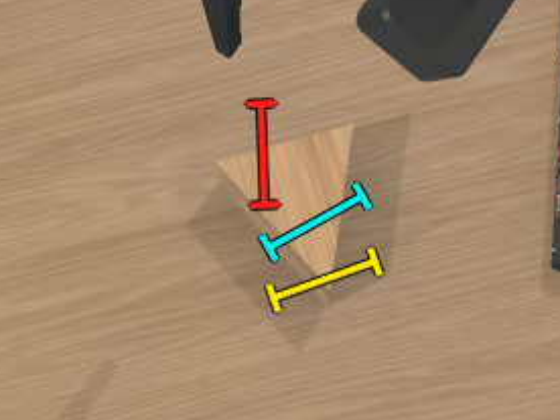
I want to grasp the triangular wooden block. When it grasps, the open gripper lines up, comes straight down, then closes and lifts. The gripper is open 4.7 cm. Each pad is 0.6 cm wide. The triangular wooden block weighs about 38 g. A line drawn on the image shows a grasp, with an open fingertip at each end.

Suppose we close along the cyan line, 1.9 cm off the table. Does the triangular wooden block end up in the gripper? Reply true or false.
true
